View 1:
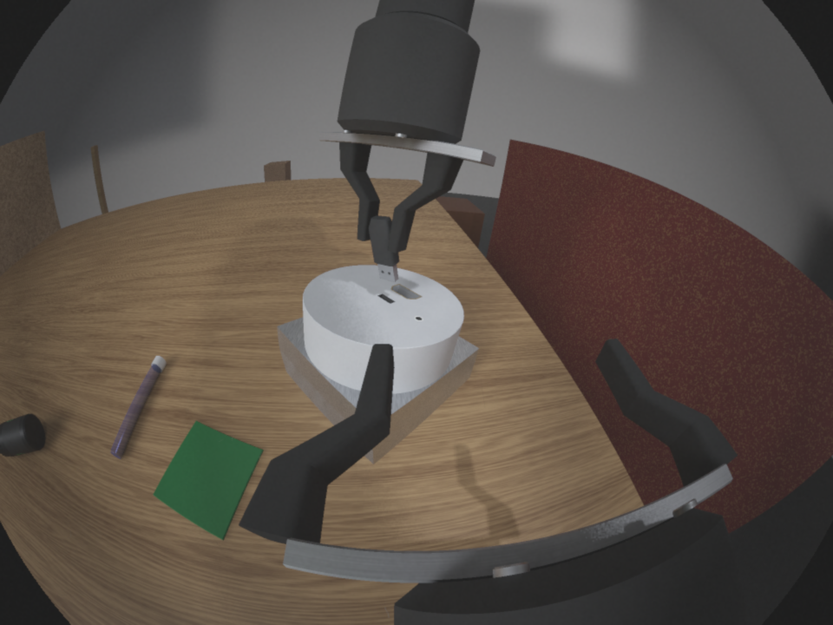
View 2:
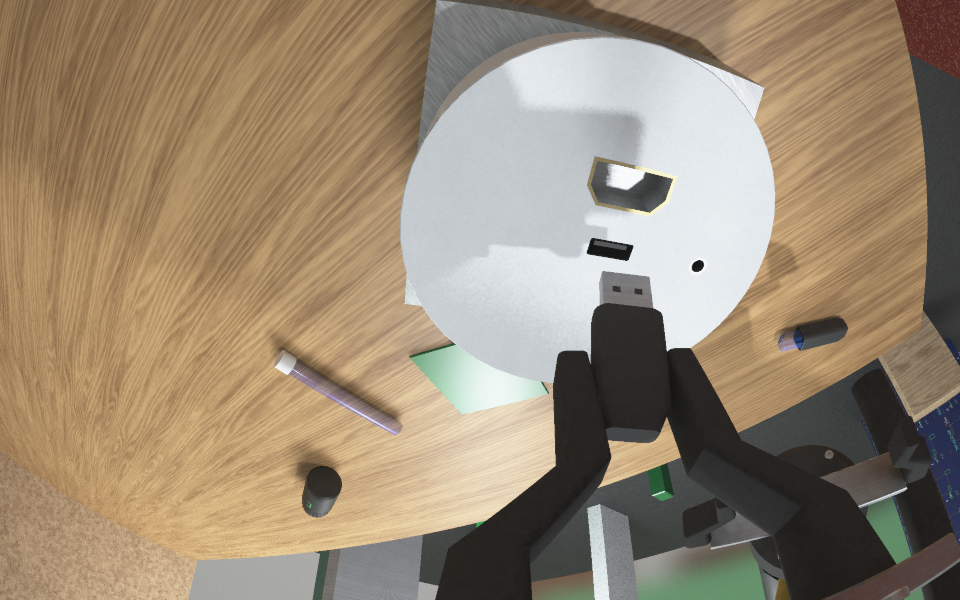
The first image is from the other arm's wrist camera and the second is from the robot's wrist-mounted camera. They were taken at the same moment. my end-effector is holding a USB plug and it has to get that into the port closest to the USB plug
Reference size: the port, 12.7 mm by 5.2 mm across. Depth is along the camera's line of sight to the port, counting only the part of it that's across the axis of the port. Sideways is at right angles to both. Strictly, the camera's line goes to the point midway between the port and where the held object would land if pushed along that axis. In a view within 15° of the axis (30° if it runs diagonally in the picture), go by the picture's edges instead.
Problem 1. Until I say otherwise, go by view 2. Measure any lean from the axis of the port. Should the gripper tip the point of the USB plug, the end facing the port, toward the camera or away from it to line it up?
Away from it
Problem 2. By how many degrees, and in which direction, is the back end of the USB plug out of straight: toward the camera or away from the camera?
6°, away from the camera
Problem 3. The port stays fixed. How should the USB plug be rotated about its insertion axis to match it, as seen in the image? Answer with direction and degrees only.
clockwise 9 degrees
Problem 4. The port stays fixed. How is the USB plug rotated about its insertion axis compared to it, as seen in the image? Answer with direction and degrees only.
counterclockwise 9 degrees
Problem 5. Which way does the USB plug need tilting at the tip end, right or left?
Left
